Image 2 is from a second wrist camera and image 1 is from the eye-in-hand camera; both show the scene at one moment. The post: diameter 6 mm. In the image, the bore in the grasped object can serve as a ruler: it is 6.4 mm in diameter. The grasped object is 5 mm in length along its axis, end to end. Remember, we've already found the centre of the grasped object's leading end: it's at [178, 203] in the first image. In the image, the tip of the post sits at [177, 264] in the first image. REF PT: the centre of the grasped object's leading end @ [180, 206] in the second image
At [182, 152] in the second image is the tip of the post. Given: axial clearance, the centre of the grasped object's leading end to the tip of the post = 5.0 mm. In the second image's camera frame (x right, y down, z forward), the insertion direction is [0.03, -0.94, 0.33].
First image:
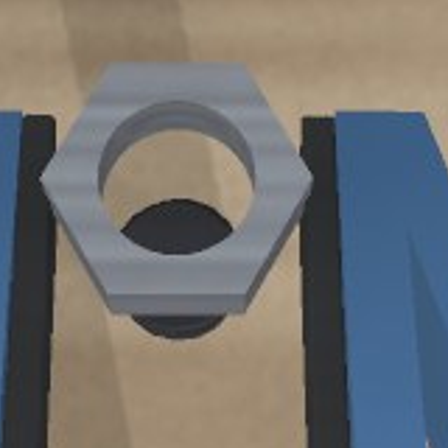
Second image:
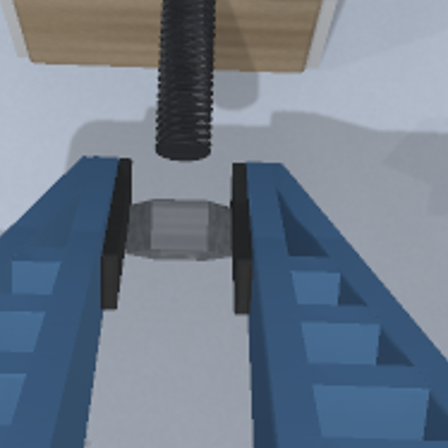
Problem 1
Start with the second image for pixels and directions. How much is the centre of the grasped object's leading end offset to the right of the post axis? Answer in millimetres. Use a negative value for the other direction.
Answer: 0.0
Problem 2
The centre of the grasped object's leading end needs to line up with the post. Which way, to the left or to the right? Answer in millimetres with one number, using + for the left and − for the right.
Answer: 0.0
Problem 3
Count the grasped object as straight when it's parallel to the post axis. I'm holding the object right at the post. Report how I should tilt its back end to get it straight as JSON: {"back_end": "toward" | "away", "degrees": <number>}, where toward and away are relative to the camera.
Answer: {"back_end": "toward", "degrees": 9}
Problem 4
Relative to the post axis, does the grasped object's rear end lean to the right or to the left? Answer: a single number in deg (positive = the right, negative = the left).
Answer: 1
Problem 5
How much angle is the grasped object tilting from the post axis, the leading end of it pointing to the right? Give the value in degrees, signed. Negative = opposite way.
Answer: -1
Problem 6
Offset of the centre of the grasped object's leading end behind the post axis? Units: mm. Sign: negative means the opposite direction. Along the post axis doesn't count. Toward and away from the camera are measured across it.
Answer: 2.4
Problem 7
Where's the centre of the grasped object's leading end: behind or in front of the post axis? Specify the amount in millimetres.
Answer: 2.4 mm behind
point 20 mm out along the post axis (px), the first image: [175, 242]
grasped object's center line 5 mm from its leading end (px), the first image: [176, 178]
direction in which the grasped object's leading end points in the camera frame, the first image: [0.00, 0.25, 0.97]
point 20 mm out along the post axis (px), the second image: [175, 346]
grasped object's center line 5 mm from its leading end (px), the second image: [179, 254]
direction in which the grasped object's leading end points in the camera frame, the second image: [0.03, -0.98, 0.19]
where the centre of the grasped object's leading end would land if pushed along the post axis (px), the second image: [182, 160]
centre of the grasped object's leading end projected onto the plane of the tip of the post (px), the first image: [178, 210]
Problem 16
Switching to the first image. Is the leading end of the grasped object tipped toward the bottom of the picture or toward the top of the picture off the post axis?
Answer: down
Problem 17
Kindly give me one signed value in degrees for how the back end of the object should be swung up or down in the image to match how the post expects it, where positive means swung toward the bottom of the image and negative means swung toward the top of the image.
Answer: +9°
